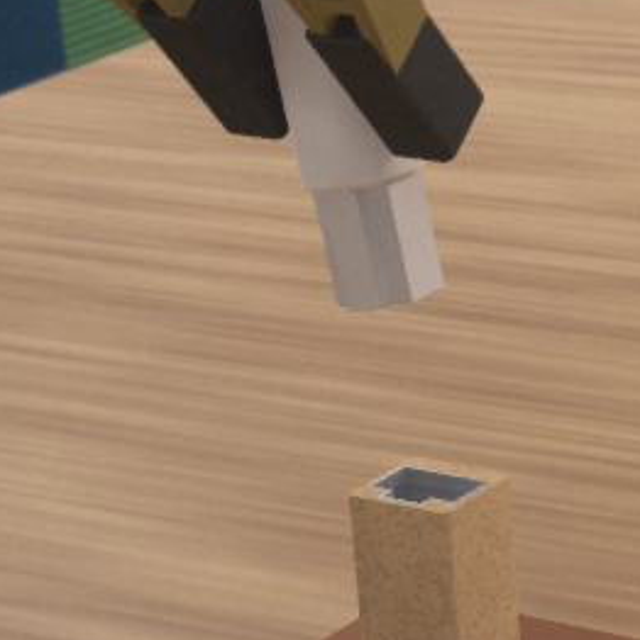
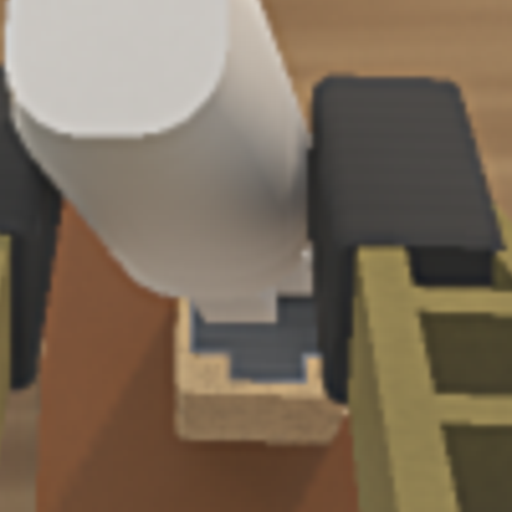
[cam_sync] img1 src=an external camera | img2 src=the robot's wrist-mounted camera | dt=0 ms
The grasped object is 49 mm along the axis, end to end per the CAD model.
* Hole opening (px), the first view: (429, 484)
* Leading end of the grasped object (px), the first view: (391, 297)
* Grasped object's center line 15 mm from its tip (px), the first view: (365, 178)
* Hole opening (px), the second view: (268, 308)
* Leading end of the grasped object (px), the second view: (243, 249)
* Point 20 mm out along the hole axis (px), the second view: (281, 253)
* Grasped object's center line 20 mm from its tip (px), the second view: (201, 175)
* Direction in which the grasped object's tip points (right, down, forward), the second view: [0.20, 0.35, 0.92]
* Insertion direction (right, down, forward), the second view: [0.03, 0.34, 0.94]
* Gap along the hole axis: 24.3 mm
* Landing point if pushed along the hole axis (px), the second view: (233, 316)
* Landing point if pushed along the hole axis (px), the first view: (406, 482)
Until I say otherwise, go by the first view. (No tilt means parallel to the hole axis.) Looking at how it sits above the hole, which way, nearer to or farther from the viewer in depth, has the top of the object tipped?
Away from the viewer
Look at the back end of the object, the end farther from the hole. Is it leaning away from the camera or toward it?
Away
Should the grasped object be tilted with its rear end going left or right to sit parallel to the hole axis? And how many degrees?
8 degrees right
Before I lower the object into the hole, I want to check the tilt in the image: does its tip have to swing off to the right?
No
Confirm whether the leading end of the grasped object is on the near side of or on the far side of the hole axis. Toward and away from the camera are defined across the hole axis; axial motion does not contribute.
Far side
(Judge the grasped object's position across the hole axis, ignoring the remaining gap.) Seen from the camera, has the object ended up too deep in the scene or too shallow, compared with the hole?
Too deep
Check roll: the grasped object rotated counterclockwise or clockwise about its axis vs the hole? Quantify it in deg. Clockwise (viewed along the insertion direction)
1 degree clockwise
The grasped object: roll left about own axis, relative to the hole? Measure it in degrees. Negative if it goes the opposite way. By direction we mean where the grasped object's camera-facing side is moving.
1
